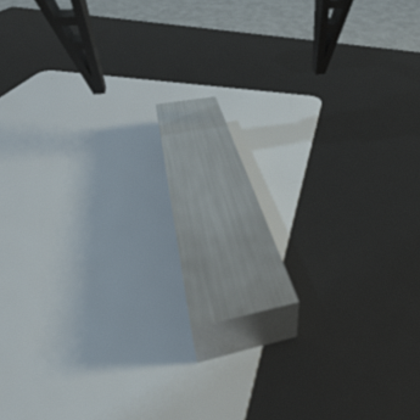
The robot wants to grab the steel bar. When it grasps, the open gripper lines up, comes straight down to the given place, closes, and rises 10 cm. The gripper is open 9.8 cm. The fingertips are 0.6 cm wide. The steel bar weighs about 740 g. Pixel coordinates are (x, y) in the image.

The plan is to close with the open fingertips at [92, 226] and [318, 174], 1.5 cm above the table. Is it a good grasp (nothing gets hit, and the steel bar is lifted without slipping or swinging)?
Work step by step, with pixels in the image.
Way in: clear.
The fingers overlap it by 0.4 cm from their tips.
Width at the pads: 3.4 cm
Once gripped, the pads press on it head-on.
Weight: about 740 g
Center of mass: [208, 192], 1.1 cm horizontally from the middle of where it's gripped
The pads can hold that.
Answer: Yes
